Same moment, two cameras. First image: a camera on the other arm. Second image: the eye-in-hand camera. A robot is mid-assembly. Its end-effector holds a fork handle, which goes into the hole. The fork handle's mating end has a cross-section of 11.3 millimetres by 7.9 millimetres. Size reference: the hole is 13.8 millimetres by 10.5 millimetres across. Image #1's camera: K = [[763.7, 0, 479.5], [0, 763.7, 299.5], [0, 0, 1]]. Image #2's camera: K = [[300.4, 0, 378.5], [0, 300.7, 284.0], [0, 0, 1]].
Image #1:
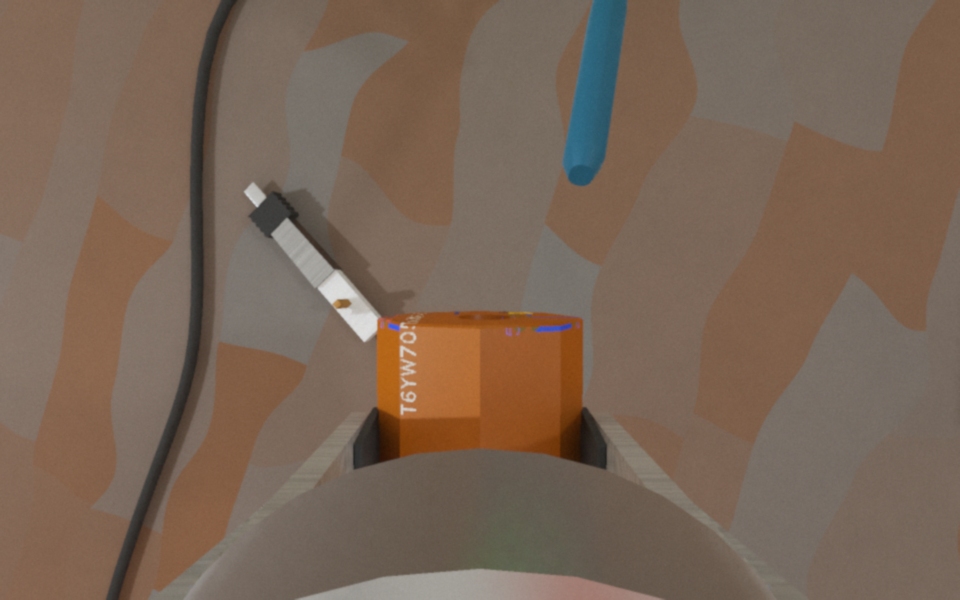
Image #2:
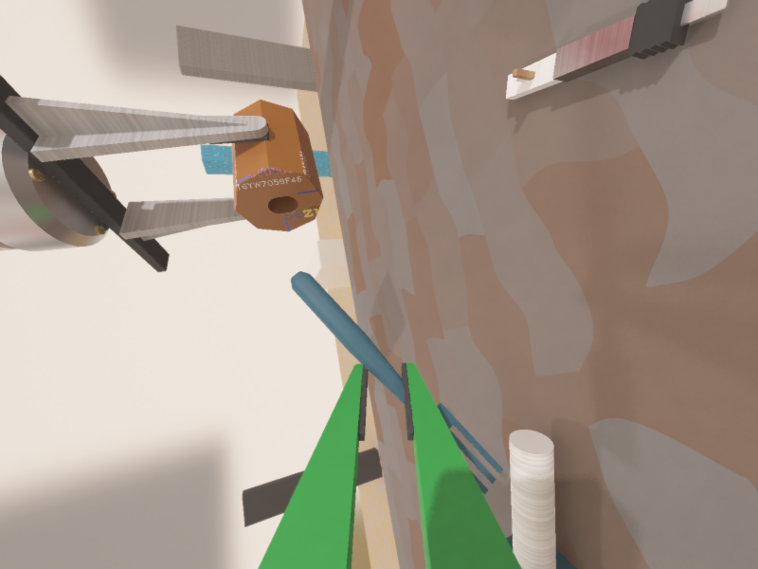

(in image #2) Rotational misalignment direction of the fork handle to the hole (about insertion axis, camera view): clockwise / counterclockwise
counterclockwise
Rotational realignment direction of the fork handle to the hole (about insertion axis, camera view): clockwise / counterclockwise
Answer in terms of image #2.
clockwise
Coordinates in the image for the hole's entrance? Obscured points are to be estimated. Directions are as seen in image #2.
(283, 205)
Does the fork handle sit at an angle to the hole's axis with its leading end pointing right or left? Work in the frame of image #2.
left
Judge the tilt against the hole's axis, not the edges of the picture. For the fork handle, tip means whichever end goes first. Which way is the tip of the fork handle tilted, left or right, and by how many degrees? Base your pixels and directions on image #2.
Left, 31 degrees
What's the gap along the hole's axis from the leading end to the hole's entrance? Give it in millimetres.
28.3 mm
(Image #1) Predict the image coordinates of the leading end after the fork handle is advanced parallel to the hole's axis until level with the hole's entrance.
(580, 317)
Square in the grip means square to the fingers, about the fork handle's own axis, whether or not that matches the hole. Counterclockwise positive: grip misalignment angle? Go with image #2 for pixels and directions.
-10°
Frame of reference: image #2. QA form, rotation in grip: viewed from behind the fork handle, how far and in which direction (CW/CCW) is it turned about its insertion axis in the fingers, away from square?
10° CW
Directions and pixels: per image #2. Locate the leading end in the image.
(296, 275)
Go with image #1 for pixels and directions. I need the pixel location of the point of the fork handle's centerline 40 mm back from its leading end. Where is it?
(604, 33)
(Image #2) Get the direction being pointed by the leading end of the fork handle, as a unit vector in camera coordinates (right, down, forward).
[-0.69, -0.71, 0.14]
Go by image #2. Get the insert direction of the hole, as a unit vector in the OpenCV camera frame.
[-0.26, -0.85, 0.47]
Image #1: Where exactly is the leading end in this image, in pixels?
(580, 175)
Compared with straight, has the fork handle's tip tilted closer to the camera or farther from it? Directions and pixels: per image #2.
Closer to the camera.
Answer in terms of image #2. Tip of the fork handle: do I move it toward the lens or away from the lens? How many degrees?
Away from the lens, 9°
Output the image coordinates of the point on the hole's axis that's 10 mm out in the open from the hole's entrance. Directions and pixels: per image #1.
(484, 267)
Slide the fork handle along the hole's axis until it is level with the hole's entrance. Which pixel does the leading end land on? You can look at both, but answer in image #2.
(289, 231)
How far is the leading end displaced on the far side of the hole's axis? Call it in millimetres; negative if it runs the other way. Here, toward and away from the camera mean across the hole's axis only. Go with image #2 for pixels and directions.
19.2
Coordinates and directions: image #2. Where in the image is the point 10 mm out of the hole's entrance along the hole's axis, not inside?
(285, 220)
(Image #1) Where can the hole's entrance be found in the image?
(484, 317)
